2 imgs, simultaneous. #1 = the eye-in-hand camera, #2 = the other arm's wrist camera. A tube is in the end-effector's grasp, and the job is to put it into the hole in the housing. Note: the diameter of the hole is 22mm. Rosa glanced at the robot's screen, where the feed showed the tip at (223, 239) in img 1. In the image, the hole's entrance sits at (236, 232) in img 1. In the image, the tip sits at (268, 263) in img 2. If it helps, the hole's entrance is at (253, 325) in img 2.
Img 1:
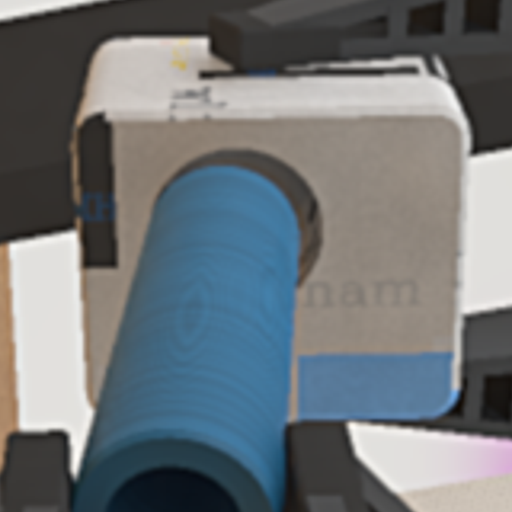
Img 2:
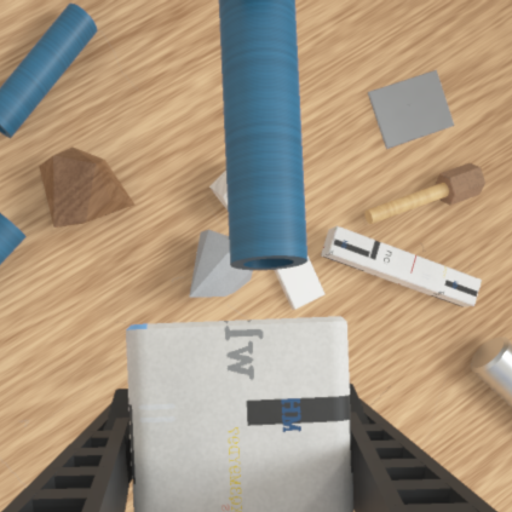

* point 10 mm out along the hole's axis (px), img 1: (236, 260)
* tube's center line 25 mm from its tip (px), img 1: (209, 320)
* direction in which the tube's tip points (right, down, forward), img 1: [0.07, -0.43, 0.90]
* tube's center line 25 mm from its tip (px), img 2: (263, 156)
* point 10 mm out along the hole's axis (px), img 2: (251, 281)
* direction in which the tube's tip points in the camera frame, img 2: [0.04, 1.00, -0.04]
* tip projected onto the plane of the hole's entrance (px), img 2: (271, 324)
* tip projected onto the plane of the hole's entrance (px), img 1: (222, 200)

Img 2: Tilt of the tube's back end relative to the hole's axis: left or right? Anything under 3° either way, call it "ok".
ok

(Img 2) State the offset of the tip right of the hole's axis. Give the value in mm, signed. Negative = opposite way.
4

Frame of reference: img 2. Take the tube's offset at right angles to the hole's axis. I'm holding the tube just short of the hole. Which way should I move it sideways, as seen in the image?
Left.

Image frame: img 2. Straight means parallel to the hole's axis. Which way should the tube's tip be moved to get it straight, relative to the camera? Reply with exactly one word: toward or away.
away

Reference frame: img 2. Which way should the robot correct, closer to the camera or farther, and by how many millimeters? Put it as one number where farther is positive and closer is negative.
-2 mm
